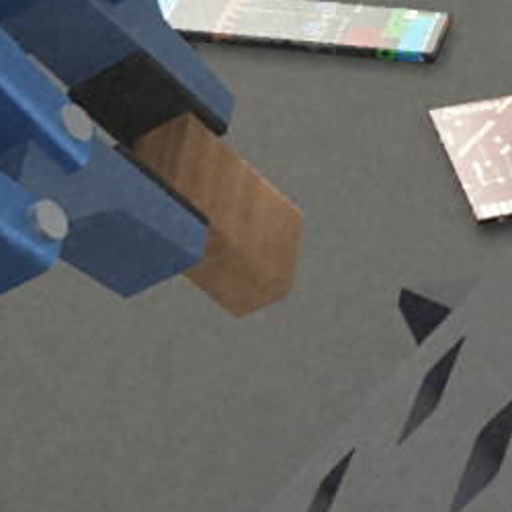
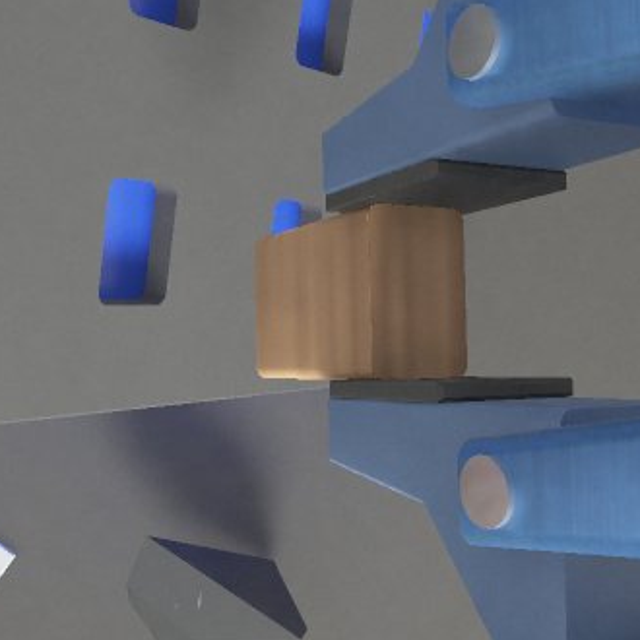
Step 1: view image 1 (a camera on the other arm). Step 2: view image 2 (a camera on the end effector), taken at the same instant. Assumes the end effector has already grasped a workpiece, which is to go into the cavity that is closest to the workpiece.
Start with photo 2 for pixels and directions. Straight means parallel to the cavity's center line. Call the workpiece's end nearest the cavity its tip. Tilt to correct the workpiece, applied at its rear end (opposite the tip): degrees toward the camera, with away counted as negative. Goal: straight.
-23.2°
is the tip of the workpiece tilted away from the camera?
yes
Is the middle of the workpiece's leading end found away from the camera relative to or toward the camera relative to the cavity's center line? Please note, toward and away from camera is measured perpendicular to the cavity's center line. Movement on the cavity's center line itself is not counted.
Away
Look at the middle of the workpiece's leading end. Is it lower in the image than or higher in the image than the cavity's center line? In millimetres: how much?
Lower, 3 mm
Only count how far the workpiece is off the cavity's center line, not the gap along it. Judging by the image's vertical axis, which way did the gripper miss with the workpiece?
Down
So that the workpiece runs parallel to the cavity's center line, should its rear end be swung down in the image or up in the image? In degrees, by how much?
Down, 10.5°
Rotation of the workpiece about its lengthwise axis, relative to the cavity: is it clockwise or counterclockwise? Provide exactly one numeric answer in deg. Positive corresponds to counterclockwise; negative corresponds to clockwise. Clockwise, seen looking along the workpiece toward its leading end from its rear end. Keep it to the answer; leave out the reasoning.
0.6
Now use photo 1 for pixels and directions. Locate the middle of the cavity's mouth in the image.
(430,390)
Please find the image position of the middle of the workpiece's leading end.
(269,265)
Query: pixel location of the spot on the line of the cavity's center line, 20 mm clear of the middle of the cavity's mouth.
(307,308)
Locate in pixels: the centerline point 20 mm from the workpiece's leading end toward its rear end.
(164,174)
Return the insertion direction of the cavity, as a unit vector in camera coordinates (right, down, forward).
[0.79, 0.54, 0.29]
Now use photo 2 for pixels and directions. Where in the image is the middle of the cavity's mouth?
(138,244)
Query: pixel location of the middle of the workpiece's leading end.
(297,308)
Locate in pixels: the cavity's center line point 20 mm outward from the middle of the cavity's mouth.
(251,267)
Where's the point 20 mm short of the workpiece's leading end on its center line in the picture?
(406,293)
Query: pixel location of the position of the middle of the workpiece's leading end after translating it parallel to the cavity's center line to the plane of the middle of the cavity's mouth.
(139,270)
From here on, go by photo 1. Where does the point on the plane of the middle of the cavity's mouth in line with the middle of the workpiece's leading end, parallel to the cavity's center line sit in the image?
(435,377)
